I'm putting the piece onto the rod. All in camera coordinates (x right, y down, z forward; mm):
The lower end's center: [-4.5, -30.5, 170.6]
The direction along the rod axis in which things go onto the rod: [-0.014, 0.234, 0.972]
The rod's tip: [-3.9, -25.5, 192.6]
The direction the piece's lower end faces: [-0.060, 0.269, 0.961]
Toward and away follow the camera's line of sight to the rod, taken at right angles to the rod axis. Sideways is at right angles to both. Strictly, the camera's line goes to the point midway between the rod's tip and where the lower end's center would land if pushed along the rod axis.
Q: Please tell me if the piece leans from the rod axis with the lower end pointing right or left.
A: Left

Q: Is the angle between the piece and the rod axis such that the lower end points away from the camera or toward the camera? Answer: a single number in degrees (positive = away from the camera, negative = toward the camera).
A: -2

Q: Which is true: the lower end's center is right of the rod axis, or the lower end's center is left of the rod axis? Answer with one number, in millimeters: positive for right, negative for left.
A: -0.9
